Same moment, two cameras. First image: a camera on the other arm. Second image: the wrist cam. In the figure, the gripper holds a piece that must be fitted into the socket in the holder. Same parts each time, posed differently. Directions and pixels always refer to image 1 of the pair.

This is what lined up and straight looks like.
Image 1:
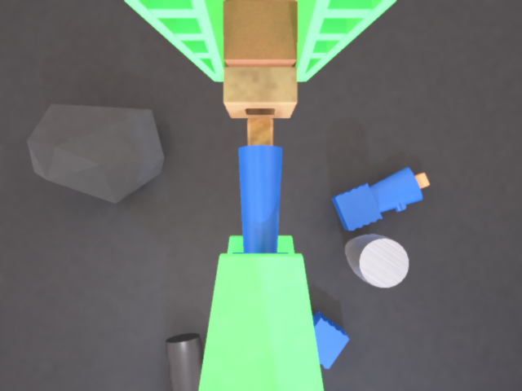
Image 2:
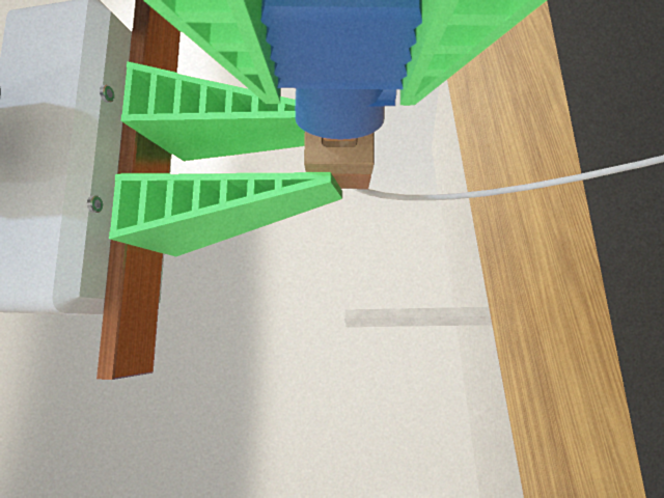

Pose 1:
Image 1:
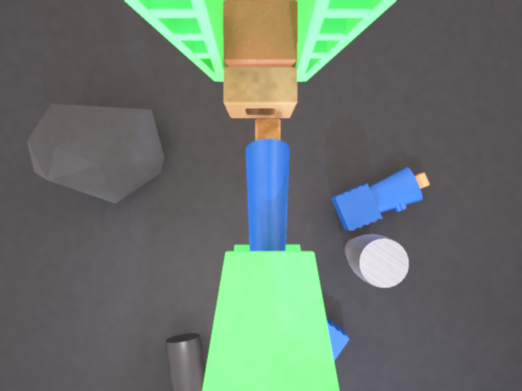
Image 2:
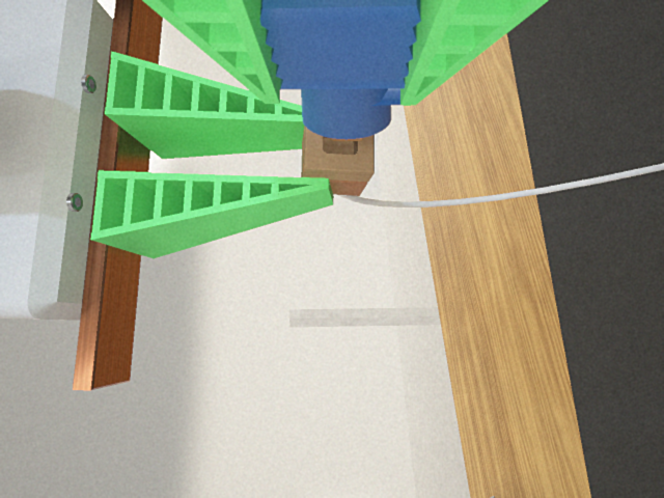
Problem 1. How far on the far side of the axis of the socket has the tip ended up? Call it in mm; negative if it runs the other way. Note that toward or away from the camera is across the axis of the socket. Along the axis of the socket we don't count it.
1

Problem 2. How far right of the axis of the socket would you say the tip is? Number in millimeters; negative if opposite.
2

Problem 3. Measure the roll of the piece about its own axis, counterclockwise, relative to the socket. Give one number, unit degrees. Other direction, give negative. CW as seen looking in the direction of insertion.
0

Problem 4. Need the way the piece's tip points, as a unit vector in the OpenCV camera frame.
[0.00, -0.99, 0.13]

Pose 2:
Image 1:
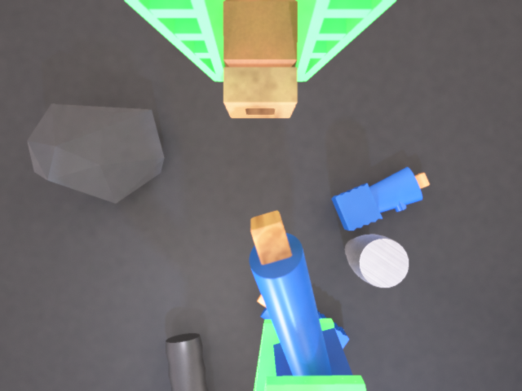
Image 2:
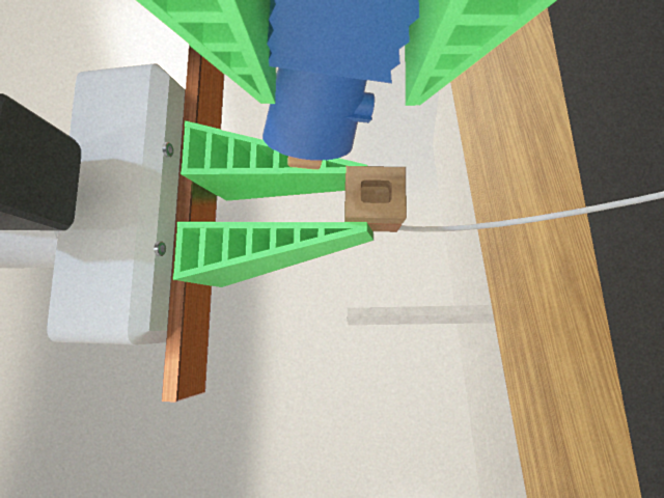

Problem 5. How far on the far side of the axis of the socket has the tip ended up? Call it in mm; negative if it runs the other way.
-20

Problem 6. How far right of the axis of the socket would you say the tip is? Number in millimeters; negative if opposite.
1

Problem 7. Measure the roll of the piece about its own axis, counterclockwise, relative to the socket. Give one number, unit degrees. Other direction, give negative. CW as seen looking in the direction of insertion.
0

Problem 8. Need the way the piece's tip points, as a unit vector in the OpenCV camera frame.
[-0.29, -0.93, -0.23]

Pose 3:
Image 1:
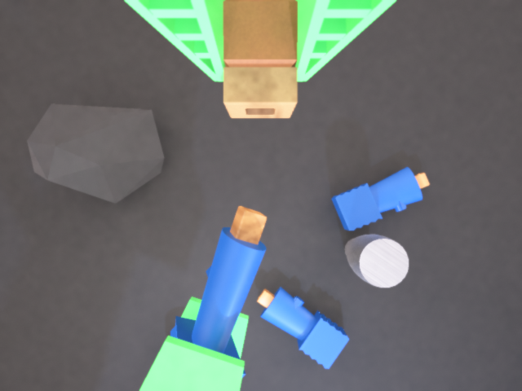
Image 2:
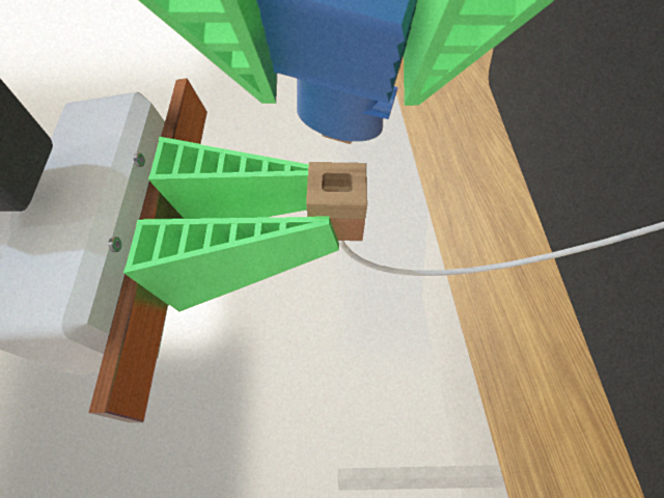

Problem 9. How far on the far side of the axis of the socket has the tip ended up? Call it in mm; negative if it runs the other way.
0

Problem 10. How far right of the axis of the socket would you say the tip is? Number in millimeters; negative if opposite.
-2

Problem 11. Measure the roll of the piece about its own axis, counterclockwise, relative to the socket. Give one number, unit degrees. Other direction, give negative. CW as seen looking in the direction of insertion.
-16

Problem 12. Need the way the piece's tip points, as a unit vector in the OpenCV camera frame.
[0.33, -0.95, -0.03]

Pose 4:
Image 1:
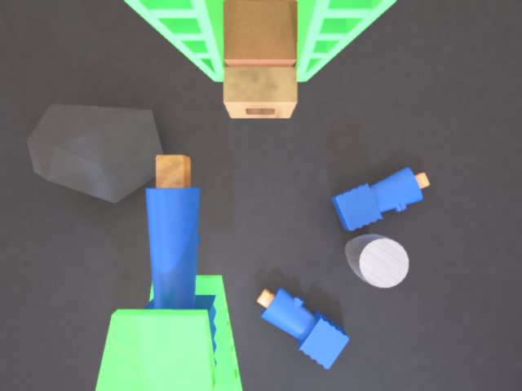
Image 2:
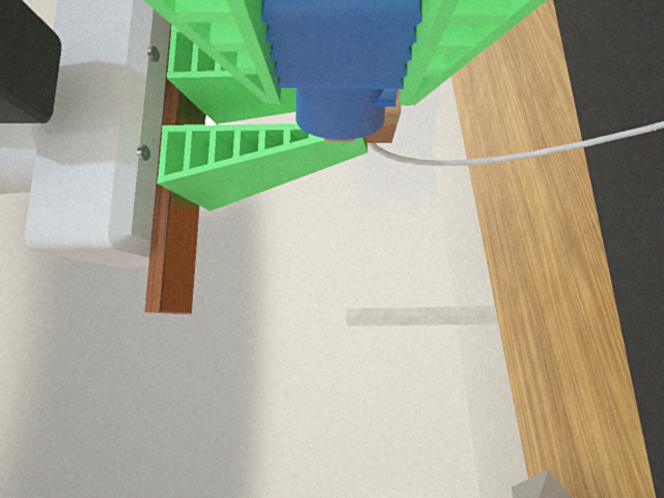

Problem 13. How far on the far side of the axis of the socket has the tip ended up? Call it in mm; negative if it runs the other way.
-6

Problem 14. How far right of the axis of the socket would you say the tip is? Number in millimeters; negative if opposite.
-20

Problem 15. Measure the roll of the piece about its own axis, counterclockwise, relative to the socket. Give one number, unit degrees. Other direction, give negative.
0

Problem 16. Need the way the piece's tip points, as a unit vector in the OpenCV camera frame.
[0.00, -1.00, -0.04]
